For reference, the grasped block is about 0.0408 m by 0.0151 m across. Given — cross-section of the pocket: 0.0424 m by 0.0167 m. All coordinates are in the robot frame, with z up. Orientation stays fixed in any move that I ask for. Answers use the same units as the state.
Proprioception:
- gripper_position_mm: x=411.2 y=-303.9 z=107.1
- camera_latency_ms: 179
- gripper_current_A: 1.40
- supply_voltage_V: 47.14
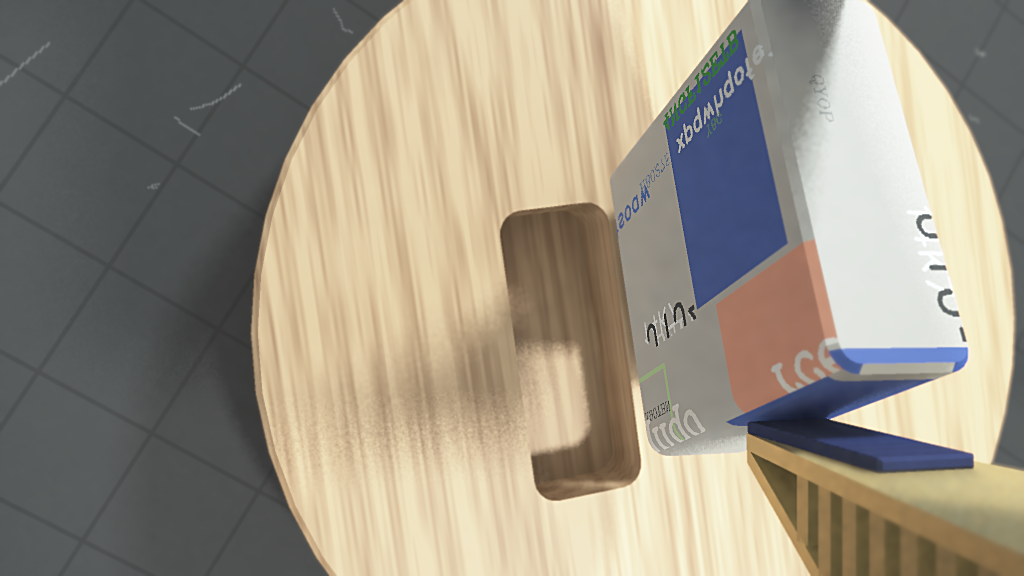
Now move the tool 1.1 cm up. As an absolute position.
x=411.2 y=-303.9 z=118.1

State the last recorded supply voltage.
47.14 V
